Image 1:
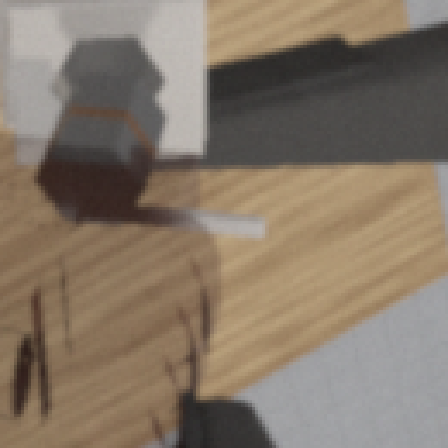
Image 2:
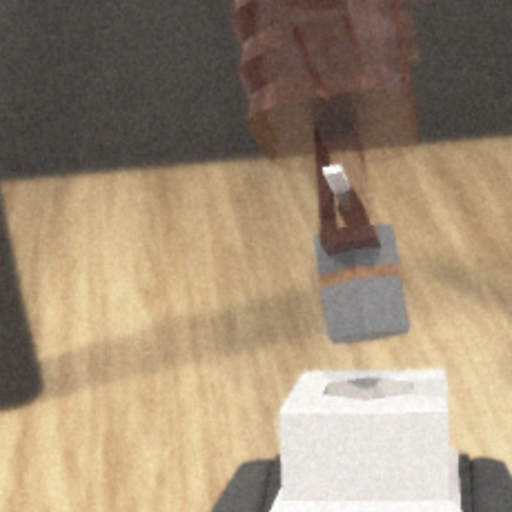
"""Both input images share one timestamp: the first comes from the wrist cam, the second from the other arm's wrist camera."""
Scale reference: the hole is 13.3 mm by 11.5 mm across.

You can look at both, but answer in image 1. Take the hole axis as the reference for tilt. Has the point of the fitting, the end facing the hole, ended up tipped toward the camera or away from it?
Toward the camera

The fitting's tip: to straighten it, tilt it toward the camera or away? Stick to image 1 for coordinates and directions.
Away, by 7°.

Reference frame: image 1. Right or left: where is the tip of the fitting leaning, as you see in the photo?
right

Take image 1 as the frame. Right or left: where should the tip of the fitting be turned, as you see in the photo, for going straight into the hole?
left
